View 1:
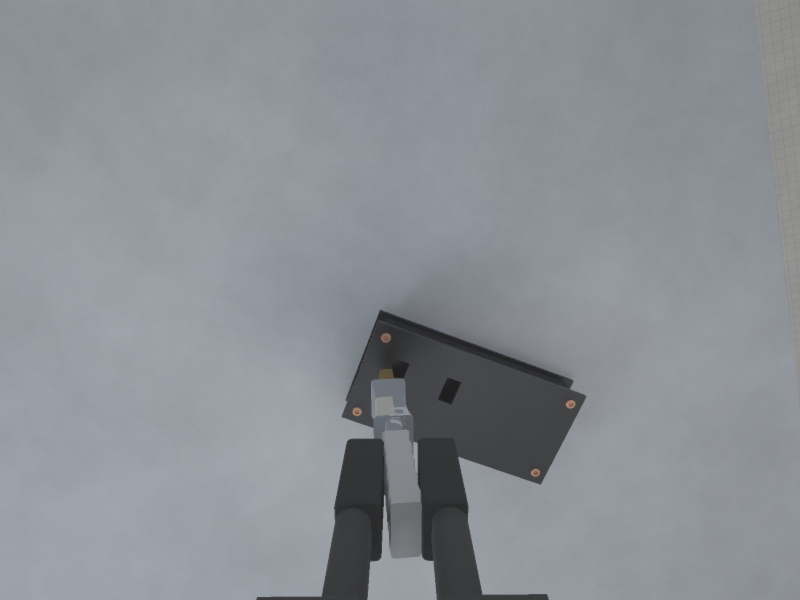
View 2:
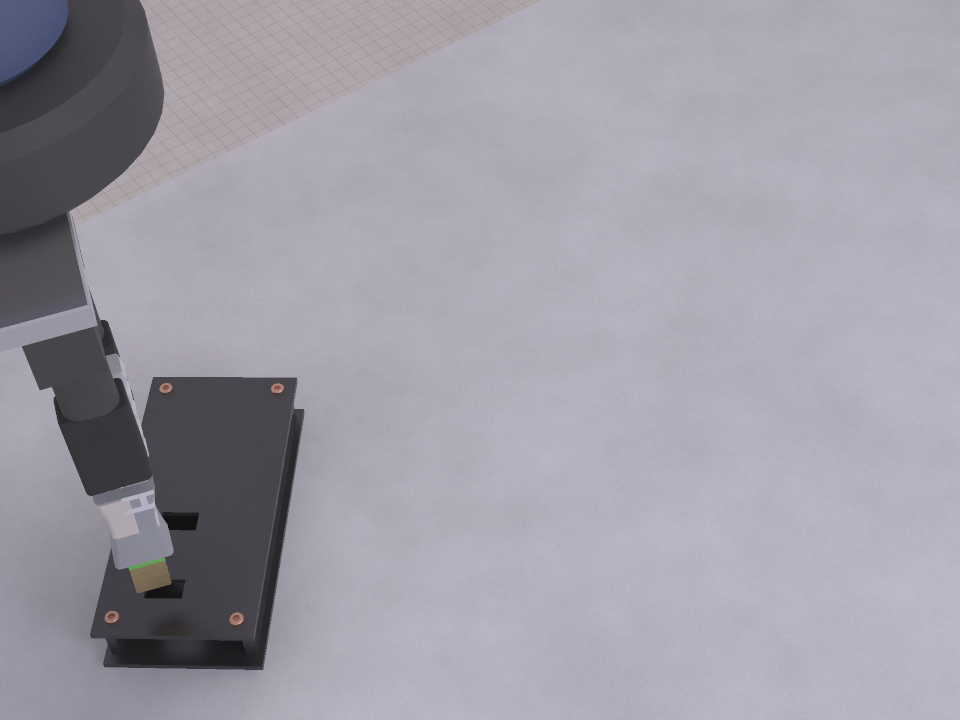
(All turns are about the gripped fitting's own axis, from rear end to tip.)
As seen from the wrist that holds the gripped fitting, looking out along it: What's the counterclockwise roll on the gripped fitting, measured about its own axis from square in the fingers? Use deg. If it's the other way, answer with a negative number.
0

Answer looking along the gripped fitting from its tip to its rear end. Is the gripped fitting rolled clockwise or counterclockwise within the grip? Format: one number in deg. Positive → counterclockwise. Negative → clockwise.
0

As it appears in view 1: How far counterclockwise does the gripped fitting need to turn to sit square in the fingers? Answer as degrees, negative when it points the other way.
0
